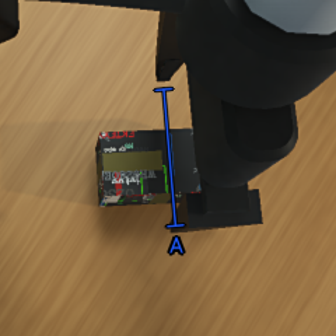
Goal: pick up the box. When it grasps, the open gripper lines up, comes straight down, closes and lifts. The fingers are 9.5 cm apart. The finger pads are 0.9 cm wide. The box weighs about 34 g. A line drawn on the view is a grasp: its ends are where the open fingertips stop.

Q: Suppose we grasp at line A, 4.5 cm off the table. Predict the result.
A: The fingers miss it, and close on air.
